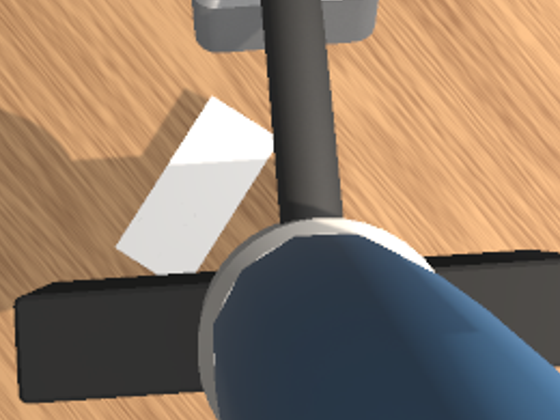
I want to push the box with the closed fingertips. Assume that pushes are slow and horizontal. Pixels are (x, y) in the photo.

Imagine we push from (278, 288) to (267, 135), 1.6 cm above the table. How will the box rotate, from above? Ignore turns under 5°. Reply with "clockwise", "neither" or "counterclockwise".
counterclockwise
